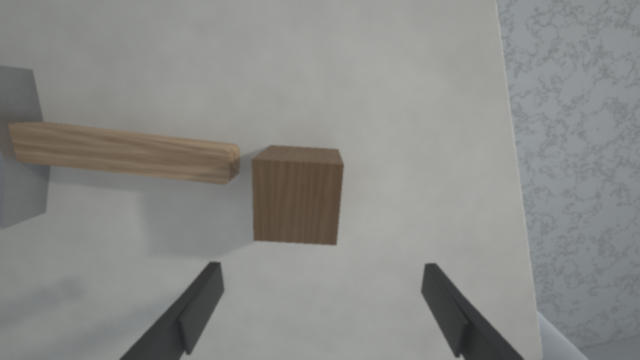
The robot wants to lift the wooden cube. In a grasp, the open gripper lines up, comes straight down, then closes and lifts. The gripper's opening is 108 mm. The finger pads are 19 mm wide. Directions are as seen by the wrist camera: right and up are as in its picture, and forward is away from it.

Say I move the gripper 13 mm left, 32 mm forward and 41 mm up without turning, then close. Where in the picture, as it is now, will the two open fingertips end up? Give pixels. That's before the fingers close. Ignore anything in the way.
(223, 197) and (383, 197)

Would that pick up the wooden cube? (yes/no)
yes

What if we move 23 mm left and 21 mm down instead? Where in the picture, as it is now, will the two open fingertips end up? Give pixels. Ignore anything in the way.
(180, 313) and (379, 315)

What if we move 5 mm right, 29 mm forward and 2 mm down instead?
(248, 261) and (411, 262)

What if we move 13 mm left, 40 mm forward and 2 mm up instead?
(226, 251) and (379, 252)
